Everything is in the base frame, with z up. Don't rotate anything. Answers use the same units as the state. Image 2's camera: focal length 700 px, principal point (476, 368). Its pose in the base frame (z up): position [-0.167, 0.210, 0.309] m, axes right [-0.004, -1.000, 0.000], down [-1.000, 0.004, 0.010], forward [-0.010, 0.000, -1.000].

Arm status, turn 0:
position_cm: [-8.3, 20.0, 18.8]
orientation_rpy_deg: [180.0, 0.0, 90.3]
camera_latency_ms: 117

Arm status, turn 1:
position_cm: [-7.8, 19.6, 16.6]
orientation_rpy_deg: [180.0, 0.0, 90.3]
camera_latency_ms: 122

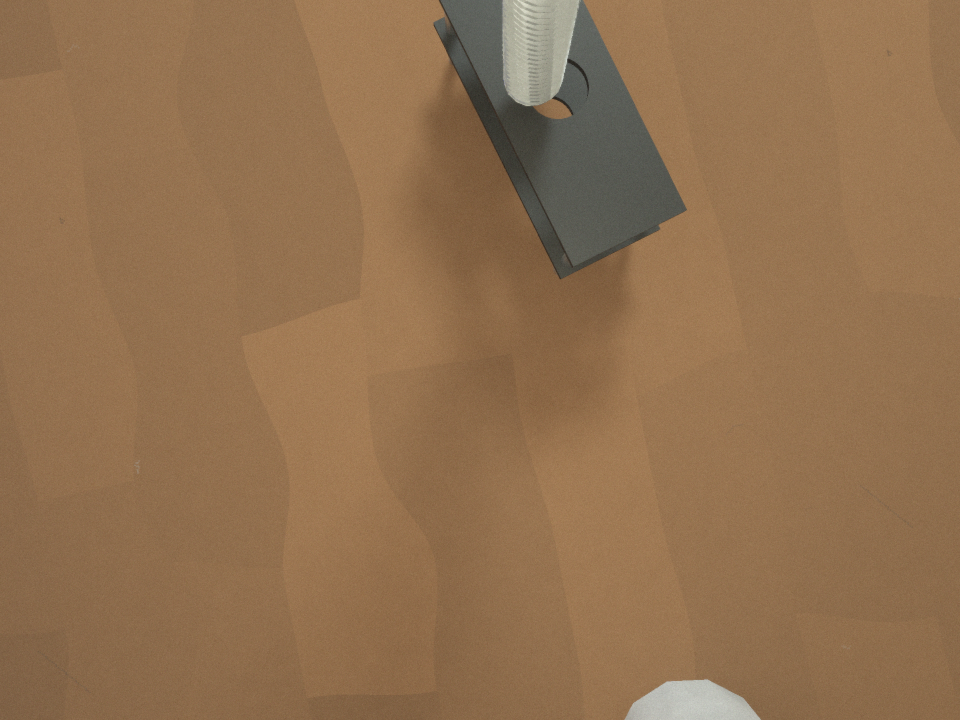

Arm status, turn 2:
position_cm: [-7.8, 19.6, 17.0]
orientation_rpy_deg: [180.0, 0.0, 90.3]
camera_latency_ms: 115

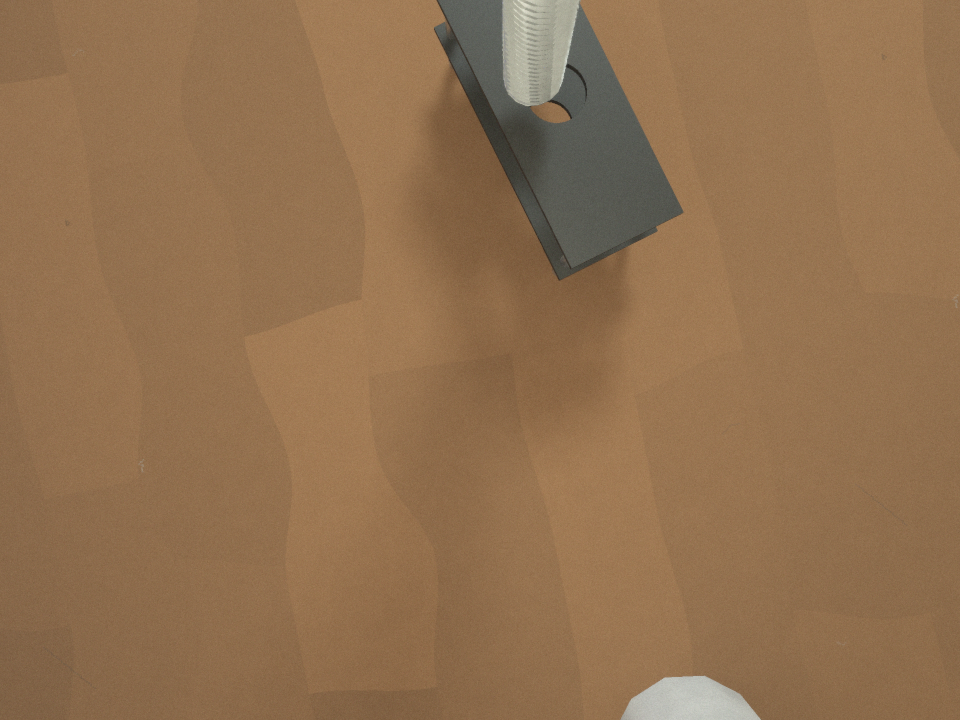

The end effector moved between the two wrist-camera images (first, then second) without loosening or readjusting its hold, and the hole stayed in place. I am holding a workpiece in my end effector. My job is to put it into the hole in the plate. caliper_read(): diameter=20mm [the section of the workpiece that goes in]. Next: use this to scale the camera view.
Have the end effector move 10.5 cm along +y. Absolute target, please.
[-7.8, 30.1, 17.0]

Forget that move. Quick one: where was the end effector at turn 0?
[-8.3, 20.0, 18.8]
